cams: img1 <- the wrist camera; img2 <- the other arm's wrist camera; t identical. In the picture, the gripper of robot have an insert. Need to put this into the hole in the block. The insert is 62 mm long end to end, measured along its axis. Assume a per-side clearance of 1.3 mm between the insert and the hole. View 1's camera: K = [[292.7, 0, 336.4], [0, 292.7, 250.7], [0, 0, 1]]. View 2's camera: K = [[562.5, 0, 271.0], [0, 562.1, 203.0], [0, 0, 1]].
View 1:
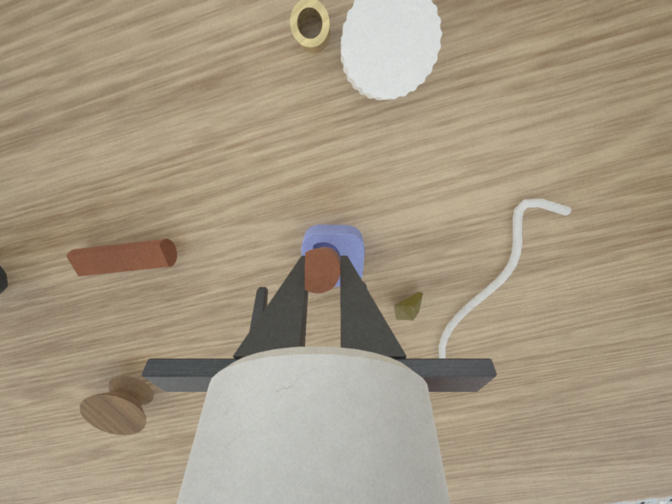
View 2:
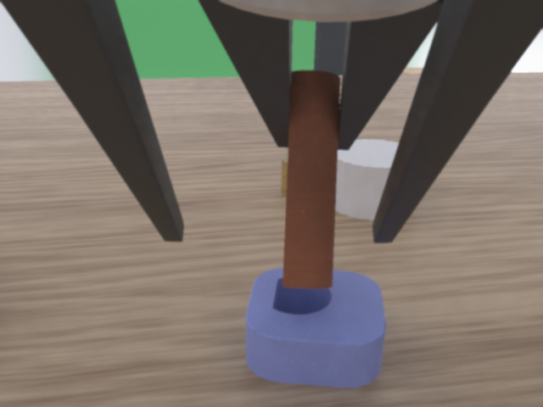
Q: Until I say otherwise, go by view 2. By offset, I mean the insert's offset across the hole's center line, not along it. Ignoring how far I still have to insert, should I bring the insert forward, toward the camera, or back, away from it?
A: I should bring it back.
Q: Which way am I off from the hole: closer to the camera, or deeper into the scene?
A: Closer to the camera.
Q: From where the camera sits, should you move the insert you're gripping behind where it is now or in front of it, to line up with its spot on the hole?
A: Behind
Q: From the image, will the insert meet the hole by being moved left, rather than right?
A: Yes
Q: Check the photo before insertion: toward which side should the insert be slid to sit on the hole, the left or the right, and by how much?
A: The left, 1.2 mm
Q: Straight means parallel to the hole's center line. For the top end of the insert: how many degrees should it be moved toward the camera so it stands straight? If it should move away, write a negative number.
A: +25.2°
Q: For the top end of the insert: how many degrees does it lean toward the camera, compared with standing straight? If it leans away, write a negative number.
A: -25.2°
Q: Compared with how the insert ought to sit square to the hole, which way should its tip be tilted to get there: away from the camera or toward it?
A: Away from the camera
